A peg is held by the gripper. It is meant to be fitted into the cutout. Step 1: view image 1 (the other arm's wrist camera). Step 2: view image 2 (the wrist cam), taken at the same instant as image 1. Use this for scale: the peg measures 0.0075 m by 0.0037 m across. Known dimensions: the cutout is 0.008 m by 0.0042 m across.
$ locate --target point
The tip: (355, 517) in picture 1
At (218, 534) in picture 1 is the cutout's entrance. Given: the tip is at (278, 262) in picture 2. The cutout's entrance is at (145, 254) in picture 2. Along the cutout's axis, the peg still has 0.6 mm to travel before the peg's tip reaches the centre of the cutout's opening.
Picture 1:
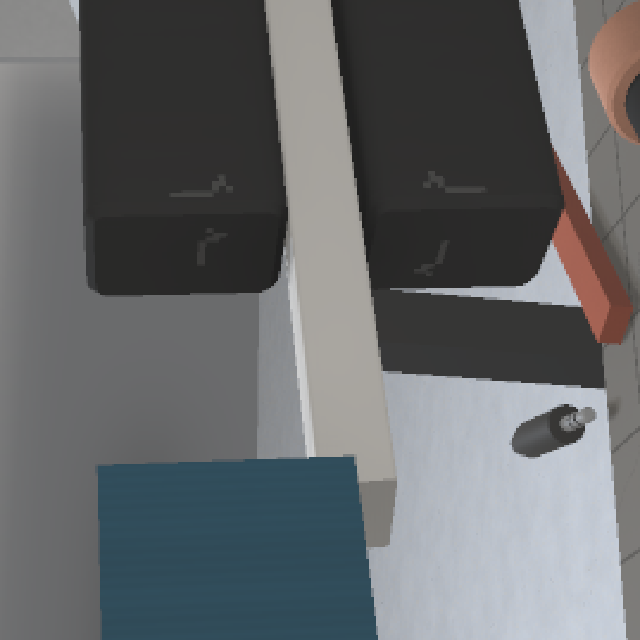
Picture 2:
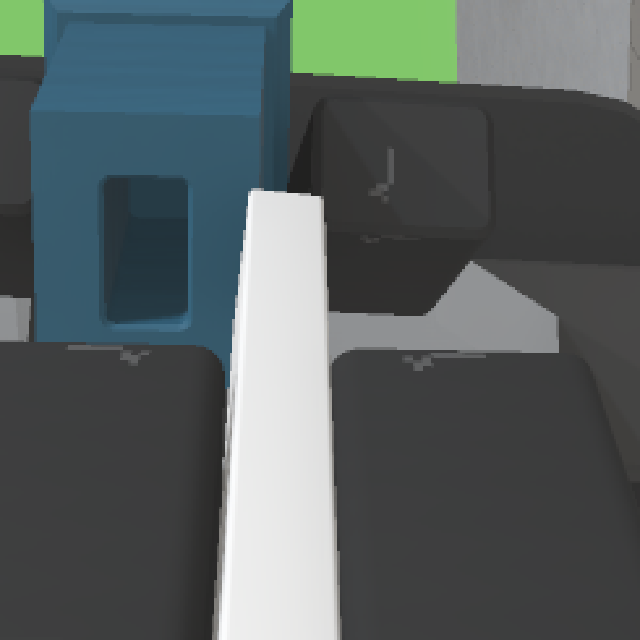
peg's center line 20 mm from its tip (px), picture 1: (315, 188)
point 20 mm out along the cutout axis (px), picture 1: (194, 199)
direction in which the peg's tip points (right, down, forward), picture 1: [0.08, 0.86, -0.51]
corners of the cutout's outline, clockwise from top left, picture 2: (103, 179), (187, 181), (187, 327), (104, 325)
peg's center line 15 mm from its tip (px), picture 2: (274, 424)
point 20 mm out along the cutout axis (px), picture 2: (100, 482)
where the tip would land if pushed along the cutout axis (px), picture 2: (278, 256)
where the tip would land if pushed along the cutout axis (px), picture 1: (356, 529)
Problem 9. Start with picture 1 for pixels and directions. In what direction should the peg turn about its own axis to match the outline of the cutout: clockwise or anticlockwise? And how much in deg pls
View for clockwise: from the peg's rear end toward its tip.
5° anticlockwise
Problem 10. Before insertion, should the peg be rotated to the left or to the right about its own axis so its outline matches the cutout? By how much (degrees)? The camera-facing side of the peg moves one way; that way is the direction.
5° right
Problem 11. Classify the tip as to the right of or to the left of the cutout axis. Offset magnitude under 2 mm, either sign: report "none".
right
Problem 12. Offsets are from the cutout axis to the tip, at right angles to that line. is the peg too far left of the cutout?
no
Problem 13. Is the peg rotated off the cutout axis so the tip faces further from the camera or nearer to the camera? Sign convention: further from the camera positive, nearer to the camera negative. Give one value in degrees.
0
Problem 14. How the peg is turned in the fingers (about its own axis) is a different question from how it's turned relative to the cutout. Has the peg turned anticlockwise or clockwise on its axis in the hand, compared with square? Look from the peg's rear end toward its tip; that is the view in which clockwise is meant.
clockwise
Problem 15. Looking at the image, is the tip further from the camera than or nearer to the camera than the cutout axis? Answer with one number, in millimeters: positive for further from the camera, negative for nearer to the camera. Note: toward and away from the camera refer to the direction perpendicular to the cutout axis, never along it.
0.9
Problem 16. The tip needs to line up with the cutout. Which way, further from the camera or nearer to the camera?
nearer
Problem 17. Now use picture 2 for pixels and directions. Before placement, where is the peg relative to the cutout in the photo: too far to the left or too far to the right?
It's too far to the right.
